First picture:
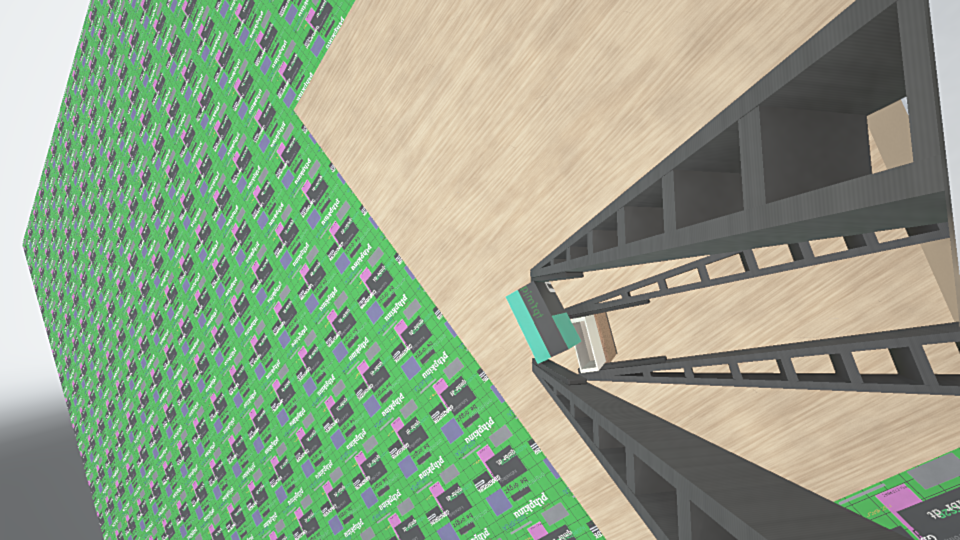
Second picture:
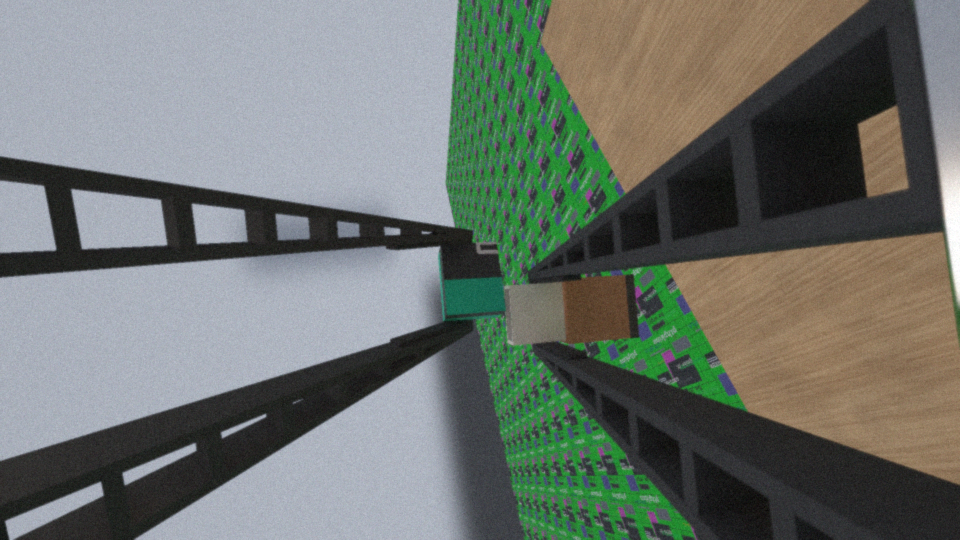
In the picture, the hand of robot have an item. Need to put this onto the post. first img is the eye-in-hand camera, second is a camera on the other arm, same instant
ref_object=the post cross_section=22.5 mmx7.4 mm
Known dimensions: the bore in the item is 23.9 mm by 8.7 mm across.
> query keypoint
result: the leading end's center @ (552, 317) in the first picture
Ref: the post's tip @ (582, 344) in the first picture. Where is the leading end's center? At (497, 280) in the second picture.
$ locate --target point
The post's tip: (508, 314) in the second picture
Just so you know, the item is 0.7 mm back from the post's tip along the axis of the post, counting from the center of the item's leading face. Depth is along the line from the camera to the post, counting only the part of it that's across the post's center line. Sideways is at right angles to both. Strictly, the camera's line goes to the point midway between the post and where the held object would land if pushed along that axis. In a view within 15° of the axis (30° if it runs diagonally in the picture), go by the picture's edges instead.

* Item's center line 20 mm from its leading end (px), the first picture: (538, 321)
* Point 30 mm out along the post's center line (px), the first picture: (565, 356)
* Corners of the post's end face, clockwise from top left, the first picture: (567, 320), (584, 317), (598, 370), (581, 372)
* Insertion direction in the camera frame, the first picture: [0.47, 0.05, 0.88]
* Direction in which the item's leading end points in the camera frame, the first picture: [0.47, 0.05, 0.88]
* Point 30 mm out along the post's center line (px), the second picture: (430, 320)
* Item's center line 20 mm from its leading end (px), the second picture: (449, 282)
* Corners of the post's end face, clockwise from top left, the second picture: (503, 285), (509, 285), (513, 345), (507, 342)
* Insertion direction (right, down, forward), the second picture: [0.97, -0.05, 0.22]
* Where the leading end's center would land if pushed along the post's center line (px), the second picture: (499, 280)
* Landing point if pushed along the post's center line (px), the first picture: (552, 317)
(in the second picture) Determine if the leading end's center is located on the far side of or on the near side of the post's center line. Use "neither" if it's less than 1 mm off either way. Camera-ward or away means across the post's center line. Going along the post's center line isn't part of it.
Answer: Far side
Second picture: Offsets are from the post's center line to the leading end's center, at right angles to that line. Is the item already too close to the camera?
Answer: No
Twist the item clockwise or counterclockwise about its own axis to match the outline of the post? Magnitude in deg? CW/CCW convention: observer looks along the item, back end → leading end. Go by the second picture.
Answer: Clockwise, 14.4°
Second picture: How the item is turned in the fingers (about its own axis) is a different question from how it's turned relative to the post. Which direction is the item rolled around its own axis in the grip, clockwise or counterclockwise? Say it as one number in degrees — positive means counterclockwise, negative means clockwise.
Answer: 27.1
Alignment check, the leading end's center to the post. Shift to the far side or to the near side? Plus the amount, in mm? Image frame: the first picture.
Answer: Near side, 6.9 mm
